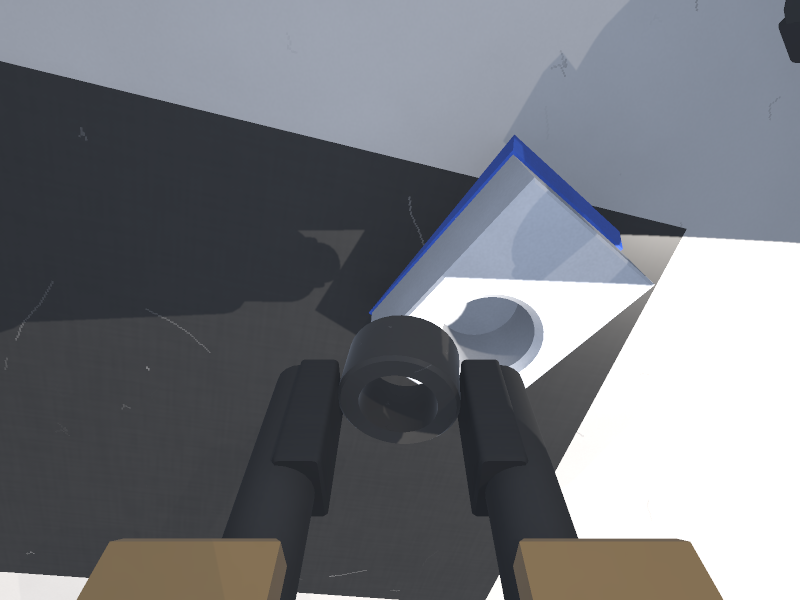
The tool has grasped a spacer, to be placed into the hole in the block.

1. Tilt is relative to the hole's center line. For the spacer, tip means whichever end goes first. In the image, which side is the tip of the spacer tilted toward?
Right
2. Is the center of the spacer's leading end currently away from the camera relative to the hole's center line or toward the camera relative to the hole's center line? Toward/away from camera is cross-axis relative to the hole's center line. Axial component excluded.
toward
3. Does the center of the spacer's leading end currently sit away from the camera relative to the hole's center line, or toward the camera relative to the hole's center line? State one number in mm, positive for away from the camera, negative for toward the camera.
-13.4
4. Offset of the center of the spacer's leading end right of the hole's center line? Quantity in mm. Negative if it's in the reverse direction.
-21.9
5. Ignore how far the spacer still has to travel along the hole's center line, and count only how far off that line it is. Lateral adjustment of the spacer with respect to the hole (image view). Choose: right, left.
Right
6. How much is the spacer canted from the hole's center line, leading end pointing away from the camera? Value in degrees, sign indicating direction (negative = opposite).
-1
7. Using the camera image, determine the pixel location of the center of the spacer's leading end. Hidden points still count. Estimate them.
[403, 360]
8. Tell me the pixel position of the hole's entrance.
[488, 341]
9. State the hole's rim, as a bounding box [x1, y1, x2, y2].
[441, 300, 536, 377]
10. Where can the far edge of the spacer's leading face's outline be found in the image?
[413, 399]
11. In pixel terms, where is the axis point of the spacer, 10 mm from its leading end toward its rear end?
[399, 391]
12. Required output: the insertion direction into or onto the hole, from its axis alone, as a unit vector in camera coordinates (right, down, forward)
[0.00, -0.52, 0.85]
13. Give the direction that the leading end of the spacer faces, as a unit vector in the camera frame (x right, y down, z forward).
[0.09, -0.55, 0.83]
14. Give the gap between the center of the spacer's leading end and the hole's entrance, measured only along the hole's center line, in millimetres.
19.4 mm
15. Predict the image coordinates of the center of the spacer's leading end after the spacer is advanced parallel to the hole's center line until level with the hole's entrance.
[403, 314]
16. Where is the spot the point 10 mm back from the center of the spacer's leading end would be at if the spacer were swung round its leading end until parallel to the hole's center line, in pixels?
[404, 390]
